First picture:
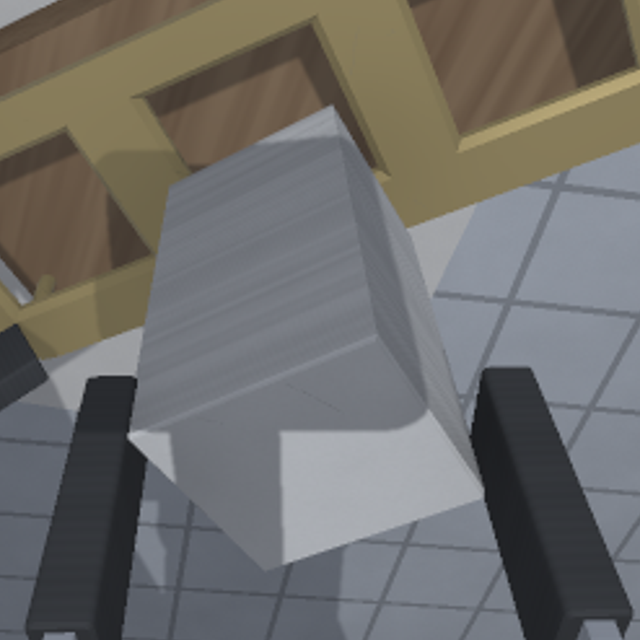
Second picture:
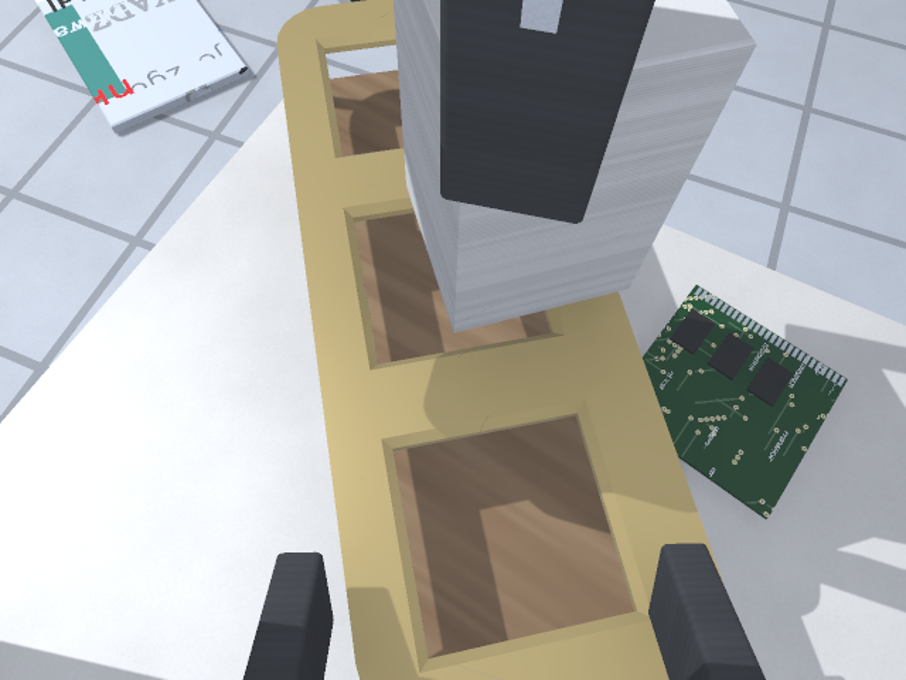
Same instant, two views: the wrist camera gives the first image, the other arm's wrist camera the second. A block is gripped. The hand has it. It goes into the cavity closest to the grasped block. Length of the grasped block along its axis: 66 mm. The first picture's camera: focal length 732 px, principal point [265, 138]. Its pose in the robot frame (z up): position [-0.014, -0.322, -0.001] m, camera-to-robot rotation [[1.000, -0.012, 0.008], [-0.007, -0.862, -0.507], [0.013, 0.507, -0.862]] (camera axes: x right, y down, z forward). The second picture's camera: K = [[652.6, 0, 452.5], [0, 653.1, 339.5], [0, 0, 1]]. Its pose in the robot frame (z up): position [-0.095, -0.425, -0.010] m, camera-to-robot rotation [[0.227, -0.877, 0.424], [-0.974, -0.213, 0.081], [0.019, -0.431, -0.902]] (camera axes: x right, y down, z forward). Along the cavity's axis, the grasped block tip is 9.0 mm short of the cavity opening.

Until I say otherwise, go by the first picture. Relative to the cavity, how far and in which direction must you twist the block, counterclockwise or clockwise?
Twist it 5° clockwise.
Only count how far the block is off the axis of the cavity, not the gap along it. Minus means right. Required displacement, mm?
5.7 mm
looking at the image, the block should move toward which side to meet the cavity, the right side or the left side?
the left side
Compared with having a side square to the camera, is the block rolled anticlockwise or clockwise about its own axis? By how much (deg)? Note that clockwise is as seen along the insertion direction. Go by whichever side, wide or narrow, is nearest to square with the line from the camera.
25° anticlockwise
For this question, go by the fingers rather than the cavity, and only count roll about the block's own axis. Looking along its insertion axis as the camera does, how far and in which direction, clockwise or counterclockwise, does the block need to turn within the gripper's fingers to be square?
It needs to turn 29° clockwise in the fingers.
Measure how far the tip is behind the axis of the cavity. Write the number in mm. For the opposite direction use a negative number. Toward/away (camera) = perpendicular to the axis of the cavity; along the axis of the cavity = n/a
13.9
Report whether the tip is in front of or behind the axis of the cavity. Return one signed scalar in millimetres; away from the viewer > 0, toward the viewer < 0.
13.9
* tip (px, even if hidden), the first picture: [293, 211]
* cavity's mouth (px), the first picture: [264, 139]
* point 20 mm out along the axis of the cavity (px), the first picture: [265, 189]
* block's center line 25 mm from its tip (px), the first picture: [299, 285]
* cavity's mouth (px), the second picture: [449, 268]
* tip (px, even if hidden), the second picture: [513, 237]
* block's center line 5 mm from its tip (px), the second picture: [515, 224]
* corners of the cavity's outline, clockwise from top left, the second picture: [352, 212], [511, 188], [554, 328], [377, 360]
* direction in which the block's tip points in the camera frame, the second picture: [-0.02, 0.43, 0.90]
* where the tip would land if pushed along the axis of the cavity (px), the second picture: [509, 258]
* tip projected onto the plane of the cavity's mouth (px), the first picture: [291, 188]
